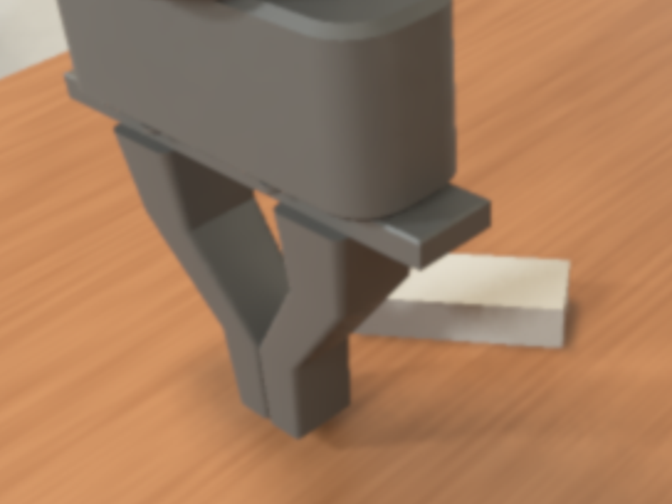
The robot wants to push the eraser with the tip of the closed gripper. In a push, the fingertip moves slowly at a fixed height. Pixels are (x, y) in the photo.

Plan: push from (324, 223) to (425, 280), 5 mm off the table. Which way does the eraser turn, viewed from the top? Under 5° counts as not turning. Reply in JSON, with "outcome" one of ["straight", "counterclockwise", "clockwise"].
{"outcome": "counterclockwise"}
